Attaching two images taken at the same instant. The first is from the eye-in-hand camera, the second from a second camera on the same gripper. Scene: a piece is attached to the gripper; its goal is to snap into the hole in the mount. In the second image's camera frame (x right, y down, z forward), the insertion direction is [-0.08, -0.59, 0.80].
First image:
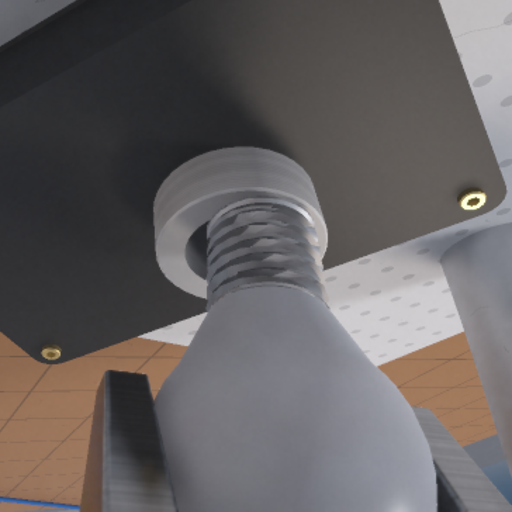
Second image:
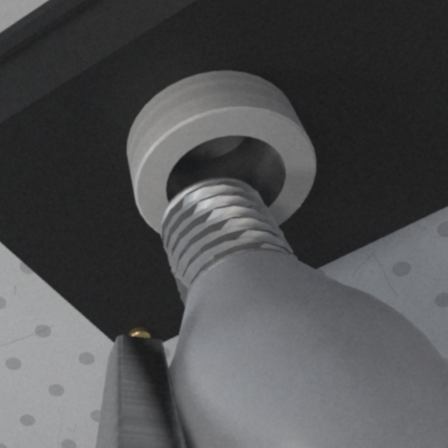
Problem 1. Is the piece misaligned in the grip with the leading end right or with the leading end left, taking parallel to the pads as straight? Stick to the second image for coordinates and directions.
Left
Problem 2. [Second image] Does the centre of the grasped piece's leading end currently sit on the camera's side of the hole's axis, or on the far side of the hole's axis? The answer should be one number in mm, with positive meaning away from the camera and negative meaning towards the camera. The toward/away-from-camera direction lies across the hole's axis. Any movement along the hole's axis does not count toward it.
5.2
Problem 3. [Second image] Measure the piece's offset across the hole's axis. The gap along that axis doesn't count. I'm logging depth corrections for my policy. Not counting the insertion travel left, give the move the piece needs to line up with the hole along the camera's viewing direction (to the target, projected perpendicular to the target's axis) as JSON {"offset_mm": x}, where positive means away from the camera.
{"offset_mm": -5.2}
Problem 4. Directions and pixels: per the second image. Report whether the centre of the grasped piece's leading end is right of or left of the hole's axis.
Left
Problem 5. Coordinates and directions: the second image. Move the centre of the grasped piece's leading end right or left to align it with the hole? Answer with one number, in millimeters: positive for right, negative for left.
3.8
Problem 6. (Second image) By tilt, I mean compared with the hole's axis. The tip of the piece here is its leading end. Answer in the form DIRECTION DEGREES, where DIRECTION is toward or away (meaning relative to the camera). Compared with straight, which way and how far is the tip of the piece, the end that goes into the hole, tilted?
away 2
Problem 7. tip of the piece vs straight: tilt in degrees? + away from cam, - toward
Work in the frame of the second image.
+2°
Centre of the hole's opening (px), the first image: [240, 250]
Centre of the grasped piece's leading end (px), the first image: [260, 229]
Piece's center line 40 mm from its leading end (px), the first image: [282, 493]
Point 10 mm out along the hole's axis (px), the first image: [249, 299]
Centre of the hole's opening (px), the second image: [225, 183]
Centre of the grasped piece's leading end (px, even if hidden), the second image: [210, 218]
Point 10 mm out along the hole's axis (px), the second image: [242, 230]
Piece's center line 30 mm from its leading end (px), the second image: [283, 377]
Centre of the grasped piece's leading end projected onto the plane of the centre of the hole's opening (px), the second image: [209, 214]
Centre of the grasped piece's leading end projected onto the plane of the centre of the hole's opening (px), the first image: [259, 225]
